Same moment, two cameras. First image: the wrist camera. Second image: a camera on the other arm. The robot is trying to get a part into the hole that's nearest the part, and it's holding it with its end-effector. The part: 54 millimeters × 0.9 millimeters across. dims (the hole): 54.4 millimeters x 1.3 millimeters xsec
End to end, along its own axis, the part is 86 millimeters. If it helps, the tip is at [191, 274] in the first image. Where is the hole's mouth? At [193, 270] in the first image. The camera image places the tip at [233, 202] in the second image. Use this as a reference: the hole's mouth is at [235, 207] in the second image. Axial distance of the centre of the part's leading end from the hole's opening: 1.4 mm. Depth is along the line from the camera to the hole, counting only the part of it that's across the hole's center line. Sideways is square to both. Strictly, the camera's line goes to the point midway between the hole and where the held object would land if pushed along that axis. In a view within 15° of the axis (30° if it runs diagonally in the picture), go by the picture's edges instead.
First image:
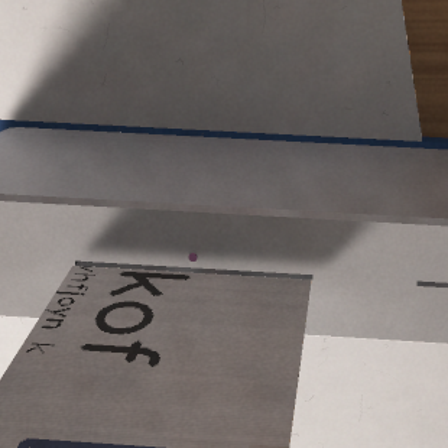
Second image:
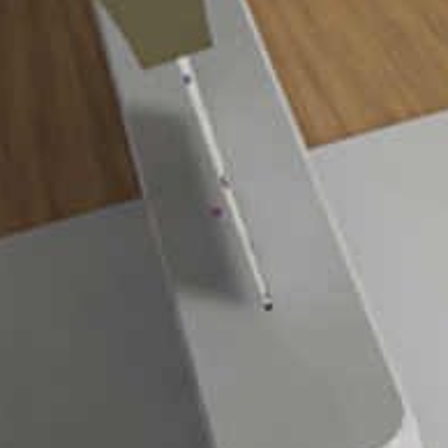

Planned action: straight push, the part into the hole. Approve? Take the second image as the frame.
Yes. It's lined up and straight, so push it straight in.

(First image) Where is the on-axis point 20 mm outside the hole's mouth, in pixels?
[172, 326]

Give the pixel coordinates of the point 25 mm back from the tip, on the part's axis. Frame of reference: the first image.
[163, 346]

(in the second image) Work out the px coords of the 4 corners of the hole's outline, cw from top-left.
[203, 122], [209, 120], [271, 304], [264, 307]

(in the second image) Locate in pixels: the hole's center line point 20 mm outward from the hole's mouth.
[208, 128]

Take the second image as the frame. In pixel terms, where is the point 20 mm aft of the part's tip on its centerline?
[205, 122]

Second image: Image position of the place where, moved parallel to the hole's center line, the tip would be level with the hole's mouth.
[235, 207]

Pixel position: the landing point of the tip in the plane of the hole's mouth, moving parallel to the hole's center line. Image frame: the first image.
[192, 270]
